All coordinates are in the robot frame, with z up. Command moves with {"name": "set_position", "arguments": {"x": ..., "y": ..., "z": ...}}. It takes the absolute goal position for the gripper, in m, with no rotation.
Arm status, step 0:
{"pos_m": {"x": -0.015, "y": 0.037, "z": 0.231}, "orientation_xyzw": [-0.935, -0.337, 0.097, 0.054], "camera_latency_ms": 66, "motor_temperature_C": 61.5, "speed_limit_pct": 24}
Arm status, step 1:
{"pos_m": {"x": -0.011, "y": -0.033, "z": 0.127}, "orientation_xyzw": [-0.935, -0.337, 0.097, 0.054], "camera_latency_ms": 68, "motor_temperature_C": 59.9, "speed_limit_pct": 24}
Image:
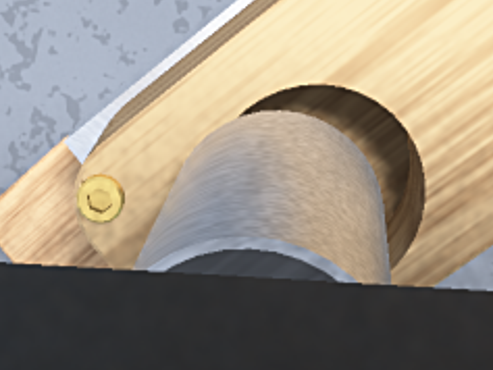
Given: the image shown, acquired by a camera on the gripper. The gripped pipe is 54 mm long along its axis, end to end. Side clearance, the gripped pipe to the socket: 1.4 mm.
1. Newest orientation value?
[-0.935, -0.337, 0.097, 0.054]
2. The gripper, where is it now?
{"x": -0.011, "y": -0.033, "z": 0.127}
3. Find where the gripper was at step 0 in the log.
{"x": -0.015, "y": 0.037, "z": 0.231}
